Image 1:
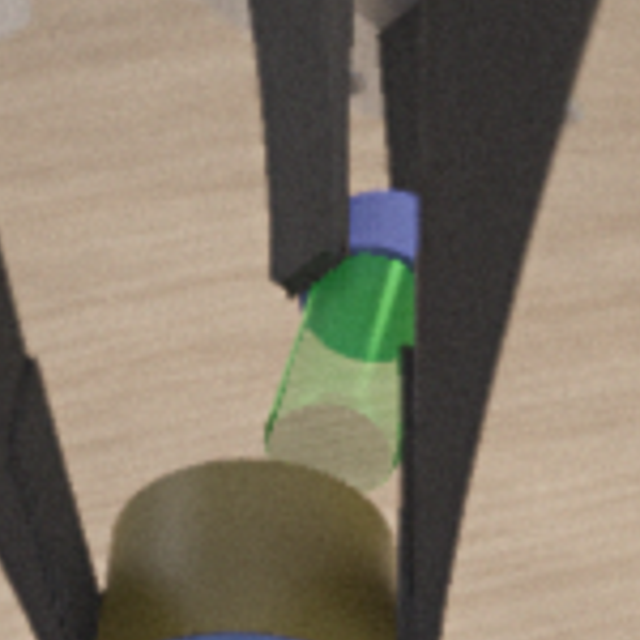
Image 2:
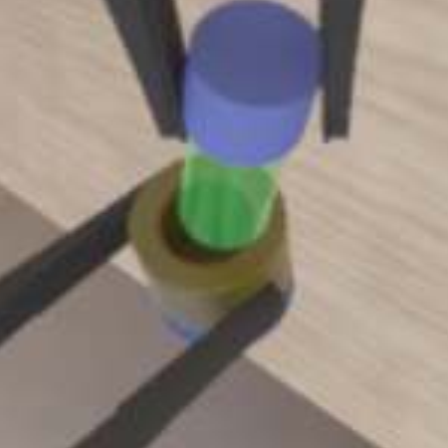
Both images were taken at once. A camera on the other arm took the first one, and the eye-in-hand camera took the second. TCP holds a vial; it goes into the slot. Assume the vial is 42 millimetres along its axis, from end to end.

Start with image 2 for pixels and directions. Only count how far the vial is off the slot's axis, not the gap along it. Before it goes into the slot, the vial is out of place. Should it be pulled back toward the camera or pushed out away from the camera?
Pushed out

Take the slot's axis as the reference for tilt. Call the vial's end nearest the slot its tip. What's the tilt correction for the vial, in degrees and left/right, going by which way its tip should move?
11° right

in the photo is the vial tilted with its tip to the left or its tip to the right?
left

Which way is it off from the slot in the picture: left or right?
Right

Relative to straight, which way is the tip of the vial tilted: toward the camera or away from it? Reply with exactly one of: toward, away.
away
